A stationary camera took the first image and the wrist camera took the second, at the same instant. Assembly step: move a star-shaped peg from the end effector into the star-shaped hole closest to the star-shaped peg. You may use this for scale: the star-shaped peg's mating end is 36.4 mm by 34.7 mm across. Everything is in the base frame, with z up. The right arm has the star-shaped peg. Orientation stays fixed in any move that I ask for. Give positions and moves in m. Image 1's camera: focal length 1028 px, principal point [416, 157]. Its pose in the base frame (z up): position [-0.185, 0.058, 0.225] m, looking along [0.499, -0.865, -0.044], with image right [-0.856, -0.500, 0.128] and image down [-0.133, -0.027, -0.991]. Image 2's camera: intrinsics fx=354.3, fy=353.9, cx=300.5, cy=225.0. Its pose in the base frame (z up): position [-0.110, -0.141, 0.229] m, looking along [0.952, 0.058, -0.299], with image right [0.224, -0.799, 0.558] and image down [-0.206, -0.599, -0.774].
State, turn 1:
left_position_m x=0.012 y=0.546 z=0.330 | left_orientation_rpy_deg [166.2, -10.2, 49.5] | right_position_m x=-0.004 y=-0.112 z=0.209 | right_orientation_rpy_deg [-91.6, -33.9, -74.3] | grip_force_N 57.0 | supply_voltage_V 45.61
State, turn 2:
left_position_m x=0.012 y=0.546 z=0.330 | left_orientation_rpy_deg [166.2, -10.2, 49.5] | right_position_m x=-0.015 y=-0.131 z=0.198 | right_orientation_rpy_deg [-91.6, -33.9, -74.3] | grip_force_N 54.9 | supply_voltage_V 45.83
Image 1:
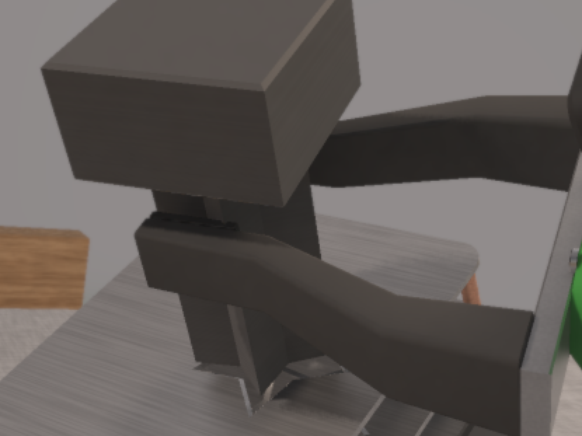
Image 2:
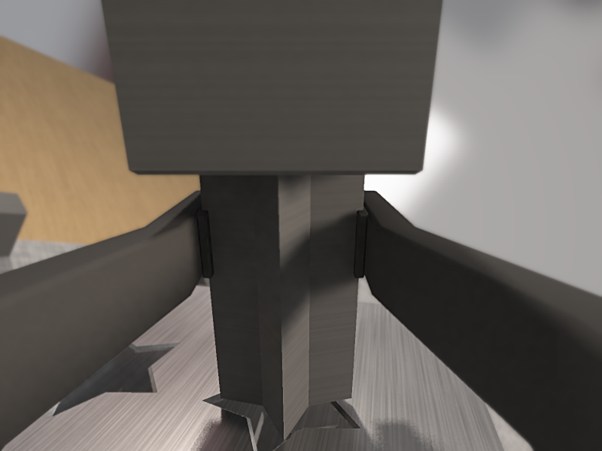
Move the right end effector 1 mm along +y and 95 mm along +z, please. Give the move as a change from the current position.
x=0.000 y=0.001 z=0.095

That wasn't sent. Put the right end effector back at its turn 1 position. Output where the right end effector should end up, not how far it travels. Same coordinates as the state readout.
x=-0.004 y=-0.112 z=0.209

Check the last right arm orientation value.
[-91.6, -33.9, -74.3]
